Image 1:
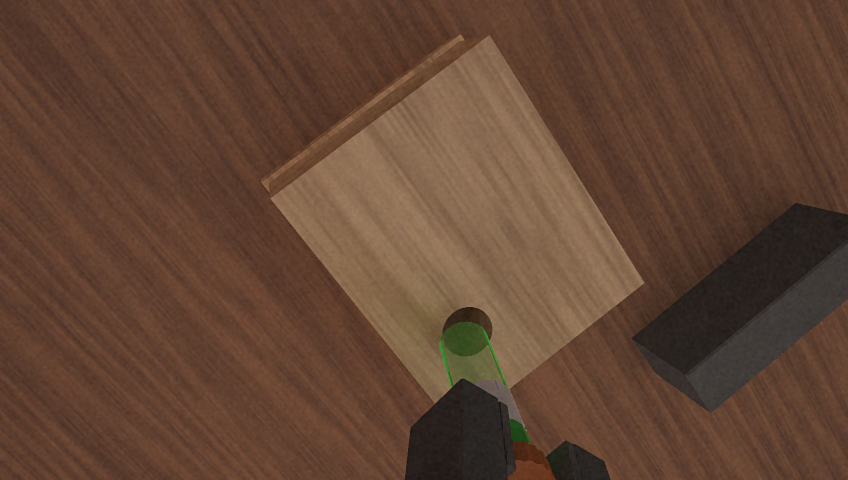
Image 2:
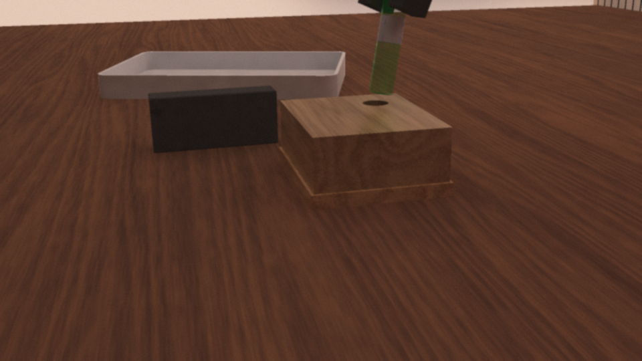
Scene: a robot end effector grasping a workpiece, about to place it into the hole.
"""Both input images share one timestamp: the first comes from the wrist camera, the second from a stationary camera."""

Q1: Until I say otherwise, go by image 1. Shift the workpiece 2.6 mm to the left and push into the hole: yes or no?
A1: No. That move goes the wrong way. Tilt the workpiece's back end 6° to the right and 11° toward the top of the picture, pivoting on its tip. Shift the workpiece 2.6 mm to the right. Then push it straight in.
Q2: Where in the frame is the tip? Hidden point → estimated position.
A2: [463, 341]
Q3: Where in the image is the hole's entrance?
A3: [467, 331]
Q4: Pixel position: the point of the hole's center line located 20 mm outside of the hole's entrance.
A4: [492, 361]
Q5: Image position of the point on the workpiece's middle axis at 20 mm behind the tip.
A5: [479, 388]
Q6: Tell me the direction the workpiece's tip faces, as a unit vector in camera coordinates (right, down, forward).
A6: [-0.13, -0.39, 0.91]
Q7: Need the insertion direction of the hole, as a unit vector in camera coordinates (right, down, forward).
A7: [-0.23, -0.21, 0.95]
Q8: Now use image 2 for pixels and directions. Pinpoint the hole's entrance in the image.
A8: [375, 103]
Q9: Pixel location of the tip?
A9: [380, 93]
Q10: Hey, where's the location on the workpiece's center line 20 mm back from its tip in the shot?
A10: [387, 54]
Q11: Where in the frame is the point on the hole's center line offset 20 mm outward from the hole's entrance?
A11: [375, 63]
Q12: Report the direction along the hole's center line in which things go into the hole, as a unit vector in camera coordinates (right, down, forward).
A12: [0.01, 0.95, 0.32]
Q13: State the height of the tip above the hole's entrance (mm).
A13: 4.9 mm
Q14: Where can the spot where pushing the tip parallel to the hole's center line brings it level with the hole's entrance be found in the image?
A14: [380, 103]
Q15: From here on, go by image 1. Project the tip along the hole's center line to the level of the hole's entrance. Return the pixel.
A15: [457, 334]
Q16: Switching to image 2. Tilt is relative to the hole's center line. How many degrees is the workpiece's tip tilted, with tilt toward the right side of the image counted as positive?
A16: -8°
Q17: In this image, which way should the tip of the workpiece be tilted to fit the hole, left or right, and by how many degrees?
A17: Right, 8 degrees
